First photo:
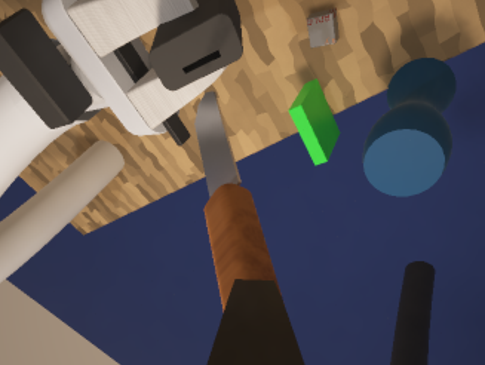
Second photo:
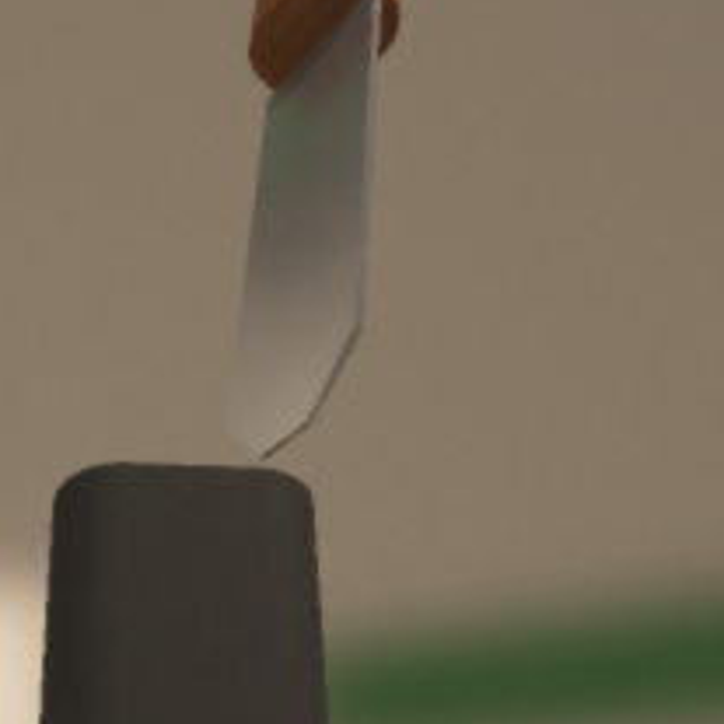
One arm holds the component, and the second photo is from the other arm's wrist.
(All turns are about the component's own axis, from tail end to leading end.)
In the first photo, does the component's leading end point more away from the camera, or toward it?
away

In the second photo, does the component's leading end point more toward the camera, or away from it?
toward

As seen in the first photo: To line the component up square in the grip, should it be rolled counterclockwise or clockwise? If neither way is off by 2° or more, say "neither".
counterclockwise
